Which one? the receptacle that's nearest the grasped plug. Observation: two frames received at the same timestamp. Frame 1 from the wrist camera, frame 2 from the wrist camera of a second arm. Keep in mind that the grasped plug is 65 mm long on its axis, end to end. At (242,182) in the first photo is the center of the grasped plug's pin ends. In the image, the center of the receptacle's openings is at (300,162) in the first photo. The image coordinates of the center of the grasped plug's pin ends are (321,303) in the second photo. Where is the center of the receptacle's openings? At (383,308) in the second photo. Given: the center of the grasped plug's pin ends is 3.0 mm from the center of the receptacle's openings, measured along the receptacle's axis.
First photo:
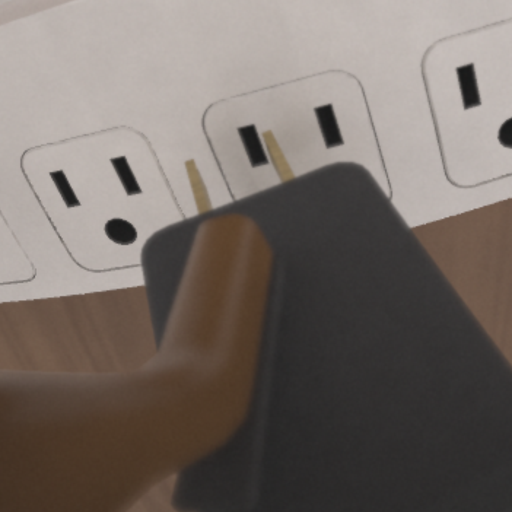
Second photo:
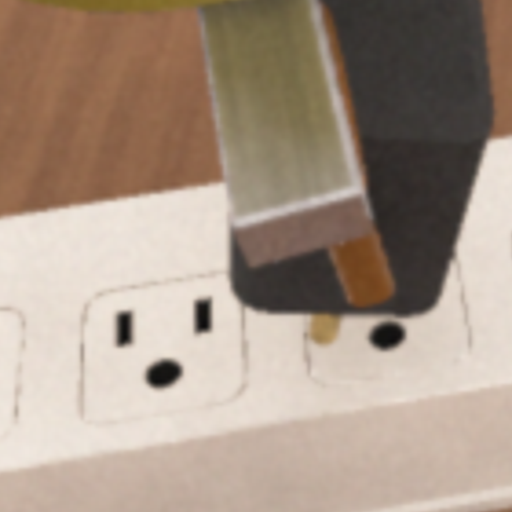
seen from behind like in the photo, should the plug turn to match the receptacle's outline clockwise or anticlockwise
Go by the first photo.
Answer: anticlockwise
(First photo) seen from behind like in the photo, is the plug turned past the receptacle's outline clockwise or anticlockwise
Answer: clockwise
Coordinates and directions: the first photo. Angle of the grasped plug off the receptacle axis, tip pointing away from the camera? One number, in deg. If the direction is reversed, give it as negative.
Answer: -4
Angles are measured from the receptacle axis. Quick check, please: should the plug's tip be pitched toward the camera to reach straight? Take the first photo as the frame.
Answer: No
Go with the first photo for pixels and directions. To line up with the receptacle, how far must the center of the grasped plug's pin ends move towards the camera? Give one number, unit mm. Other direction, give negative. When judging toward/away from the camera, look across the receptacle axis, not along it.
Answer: +3
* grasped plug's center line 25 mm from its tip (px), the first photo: (288,295)
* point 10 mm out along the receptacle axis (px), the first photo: (300,197)
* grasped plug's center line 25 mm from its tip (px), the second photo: (337,212)
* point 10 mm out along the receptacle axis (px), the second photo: (373,267)
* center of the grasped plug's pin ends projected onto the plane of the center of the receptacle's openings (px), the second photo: (325,315)
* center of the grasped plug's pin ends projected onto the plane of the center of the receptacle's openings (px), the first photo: (243,173)
